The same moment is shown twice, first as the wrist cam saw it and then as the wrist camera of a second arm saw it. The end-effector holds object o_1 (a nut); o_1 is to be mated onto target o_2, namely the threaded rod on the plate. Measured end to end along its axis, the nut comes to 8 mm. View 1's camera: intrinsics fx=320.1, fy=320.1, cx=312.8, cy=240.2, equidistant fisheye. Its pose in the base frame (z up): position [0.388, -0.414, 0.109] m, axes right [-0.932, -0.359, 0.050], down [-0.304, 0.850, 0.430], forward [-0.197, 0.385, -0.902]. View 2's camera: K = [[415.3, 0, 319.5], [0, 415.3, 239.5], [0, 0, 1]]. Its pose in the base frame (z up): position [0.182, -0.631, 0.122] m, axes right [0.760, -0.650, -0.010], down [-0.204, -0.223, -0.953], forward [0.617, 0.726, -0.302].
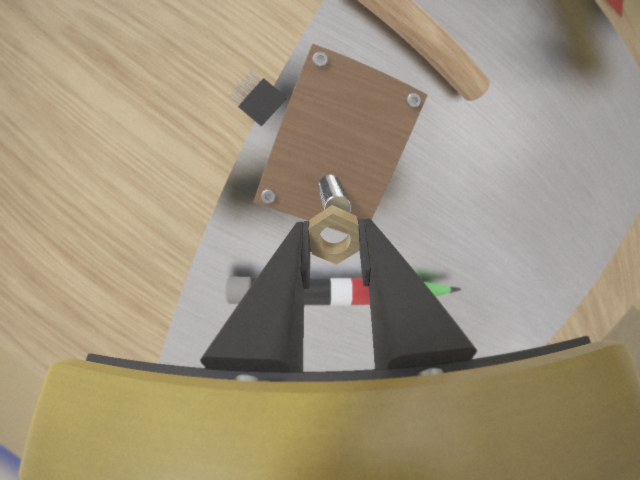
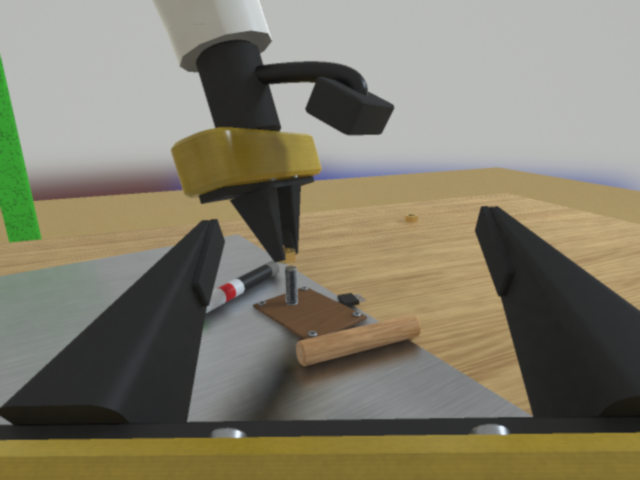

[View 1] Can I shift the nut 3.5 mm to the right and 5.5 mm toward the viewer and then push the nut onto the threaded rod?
No. Swing the nut's tail end 5 degrees to the right, pivoting on its leading end. Then make that move, and guide it straight on.
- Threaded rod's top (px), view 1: (337, 208)
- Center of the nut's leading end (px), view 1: (334, 229)
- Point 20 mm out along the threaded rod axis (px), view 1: (345, 231)
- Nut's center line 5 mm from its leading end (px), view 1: (334, 235)
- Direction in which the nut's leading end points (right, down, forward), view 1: [0.04, -0.43, 0.90]
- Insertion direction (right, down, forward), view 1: [-0.05, -0.43, 0.90]
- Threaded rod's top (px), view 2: (290, 267)
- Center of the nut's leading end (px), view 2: (285, 260)
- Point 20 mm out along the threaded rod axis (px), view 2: (289, 243)
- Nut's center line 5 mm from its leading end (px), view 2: (285, 254)
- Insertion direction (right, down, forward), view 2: [0.01, 0.95, 0.30]
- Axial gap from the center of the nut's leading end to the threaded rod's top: 4.3 mm
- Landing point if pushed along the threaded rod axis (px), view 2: (285, 265)
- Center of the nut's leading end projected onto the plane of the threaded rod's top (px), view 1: (332, 224)
